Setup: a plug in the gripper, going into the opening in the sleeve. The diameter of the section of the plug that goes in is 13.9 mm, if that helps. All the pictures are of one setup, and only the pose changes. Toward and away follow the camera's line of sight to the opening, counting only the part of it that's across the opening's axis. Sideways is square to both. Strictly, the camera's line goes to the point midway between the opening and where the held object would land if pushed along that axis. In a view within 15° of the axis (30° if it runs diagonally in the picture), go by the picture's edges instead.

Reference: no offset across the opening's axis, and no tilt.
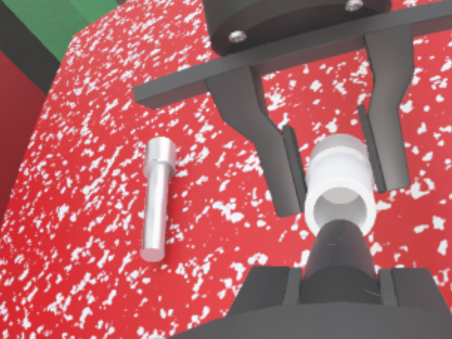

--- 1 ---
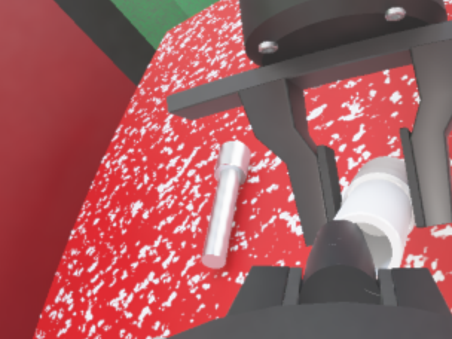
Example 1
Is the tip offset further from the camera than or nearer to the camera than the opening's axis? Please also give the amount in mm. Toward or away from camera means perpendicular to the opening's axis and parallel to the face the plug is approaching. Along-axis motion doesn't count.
nearer, 0.7 mm
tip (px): (340, 241)
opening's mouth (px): (362, 251)
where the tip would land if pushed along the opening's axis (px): (341, 238)

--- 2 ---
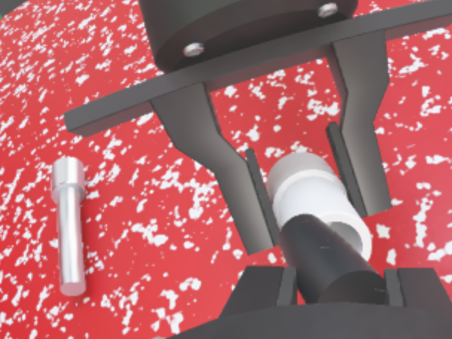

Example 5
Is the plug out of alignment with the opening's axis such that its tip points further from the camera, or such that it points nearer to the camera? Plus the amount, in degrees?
nearer, 10°

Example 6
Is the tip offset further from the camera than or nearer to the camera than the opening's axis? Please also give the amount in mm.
nearer, 7.1 mm
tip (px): (301, 235)
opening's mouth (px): (333, 249)
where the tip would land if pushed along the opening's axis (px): (301, 233)

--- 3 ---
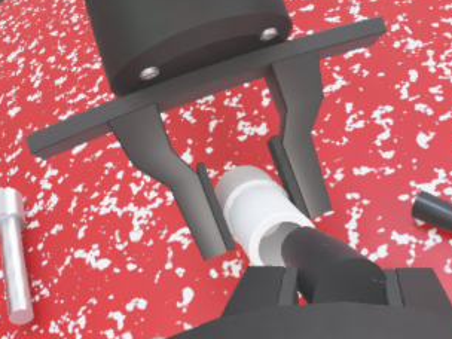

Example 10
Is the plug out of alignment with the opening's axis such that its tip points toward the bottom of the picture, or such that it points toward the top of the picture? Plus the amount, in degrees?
down, 3°

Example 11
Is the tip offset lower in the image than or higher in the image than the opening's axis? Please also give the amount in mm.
higher, 5.6 mm
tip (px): (304, 249)
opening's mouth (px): (284, 247)
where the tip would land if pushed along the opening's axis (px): (284, 226)
